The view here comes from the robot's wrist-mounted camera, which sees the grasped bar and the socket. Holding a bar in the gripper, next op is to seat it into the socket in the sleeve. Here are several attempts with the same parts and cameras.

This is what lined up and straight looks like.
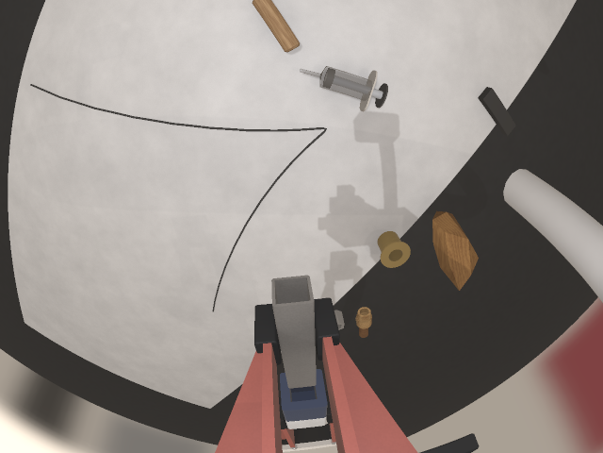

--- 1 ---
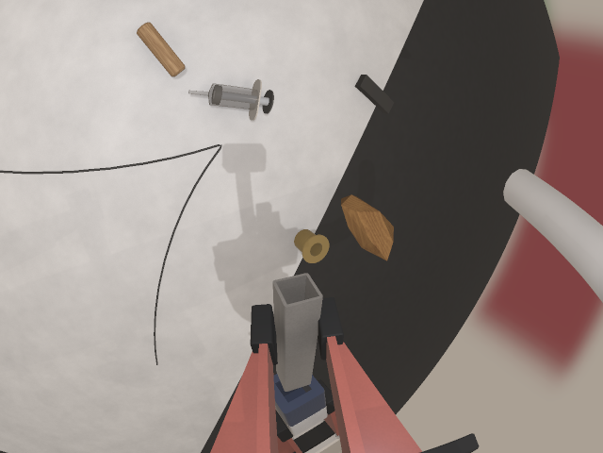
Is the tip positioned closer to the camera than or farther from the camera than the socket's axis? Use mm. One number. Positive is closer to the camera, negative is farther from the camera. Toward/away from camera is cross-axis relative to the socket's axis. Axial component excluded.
-0.4

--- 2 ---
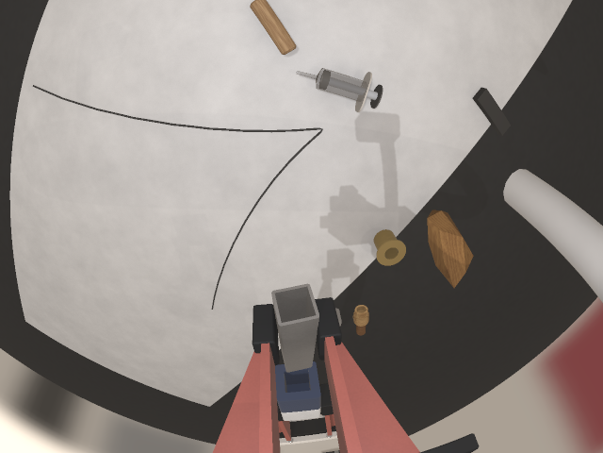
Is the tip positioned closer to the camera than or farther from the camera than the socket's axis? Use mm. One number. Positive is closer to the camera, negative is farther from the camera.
-4.4

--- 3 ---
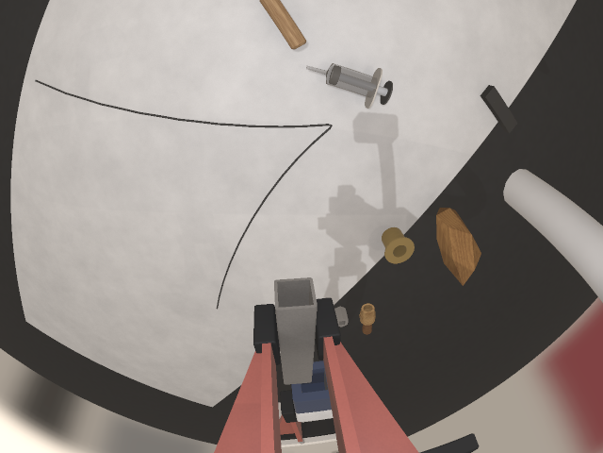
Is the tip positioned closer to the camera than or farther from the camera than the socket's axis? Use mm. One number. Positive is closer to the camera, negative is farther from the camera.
1.6

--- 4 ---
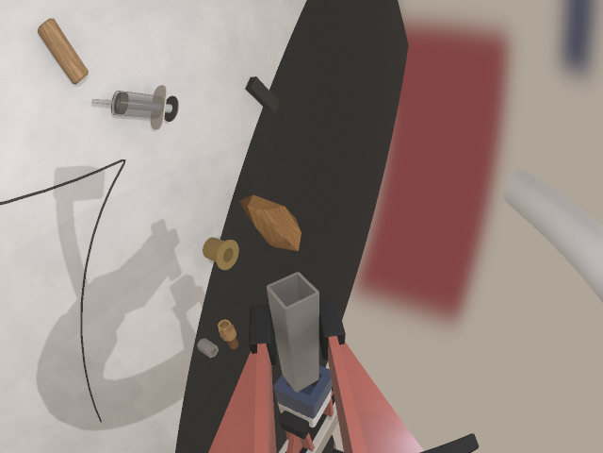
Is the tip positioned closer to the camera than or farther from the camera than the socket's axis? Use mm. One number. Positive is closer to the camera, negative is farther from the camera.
2.9
